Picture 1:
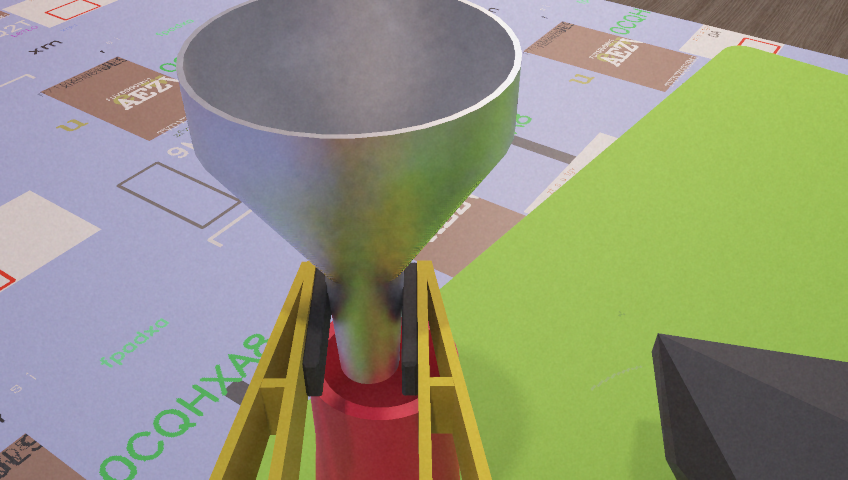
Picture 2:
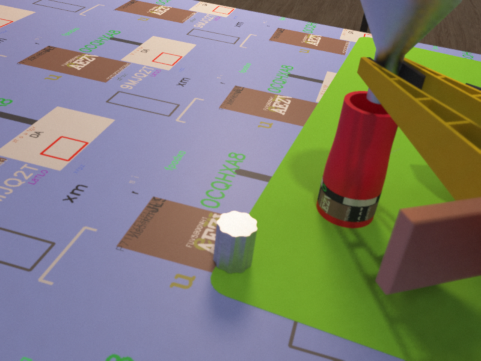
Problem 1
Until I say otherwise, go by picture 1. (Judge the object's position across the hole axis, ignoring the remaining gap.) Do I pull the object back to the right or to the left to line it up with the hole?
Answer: right

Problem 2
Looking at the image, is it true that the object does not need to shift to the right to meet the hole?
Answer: No

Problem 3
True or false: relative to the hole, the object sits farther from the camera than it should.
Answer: False
